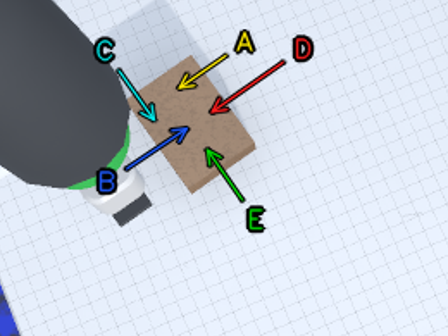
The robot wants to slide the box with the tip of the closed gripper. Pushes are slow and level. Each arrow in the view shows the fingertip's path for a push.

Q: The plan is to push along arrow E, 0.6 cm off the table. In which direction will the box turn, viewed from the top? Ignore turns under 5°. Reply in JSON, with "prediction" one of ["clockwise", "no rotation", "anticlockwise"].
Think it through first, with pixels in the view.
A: The push goes from [242, 200] to [207, 150].
In the view, it goes mostly up.
The center of mass is at [191, 124].
The push's line passes through the center of mass.
Pushing up, through the center of mass, slides it with almost no turn.
Answer: {"prediction": "no rotation"}
